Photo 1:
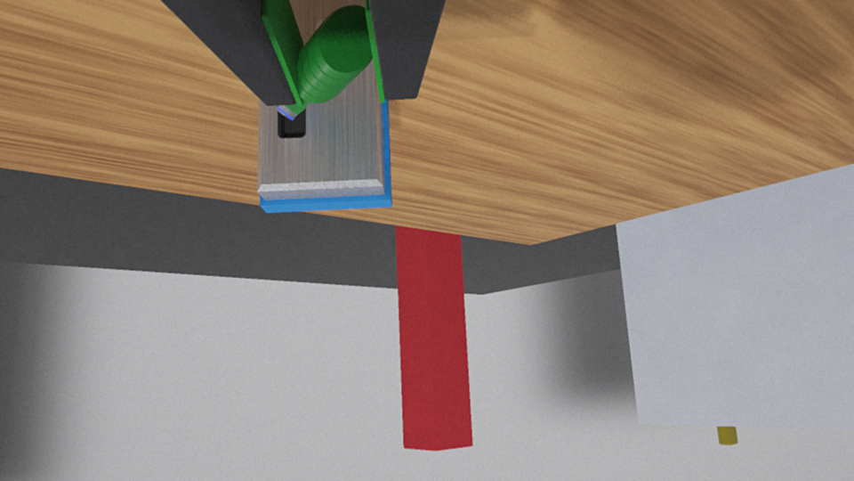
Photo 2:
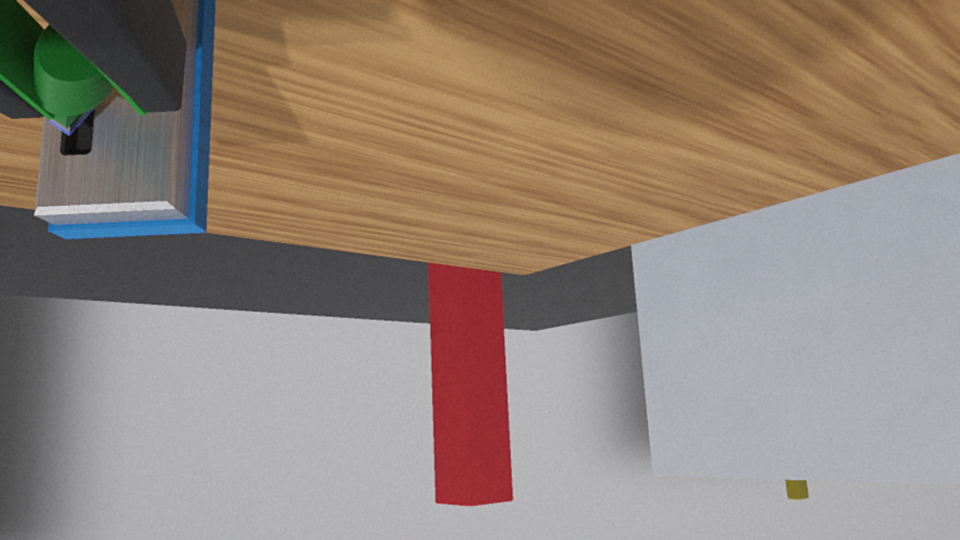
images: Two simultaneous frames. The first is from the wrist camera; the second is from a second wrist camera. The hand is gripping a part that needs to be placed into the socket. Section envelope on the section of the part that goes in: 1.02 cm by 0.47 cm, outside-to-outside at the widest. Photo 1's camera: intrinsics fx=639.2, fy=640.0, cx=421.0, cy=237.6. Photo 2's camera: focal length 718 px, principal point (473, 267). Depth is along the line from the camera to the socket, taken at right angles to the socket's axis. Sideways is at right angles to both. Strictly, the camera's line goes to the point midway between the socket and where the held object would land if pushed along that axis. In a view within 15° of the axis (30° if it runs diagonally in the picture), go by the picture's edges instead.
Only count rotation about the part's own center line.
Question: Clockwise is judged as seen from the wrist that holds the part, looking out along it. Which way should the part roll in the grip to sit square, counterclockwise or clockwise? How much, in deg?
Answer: counterclockwise, 31°
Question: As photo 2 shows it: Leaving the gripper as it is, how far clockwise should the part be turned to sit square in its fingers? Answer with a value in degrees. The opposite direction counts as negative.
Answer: -31
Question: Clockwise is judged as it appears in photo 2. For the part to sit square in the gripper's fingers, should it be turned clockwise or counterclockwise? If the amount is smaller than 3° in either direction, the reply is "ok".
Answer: counterclockwise
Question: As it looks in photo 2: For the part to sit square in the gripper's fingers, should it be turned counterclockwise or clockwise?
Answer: counterclockwise
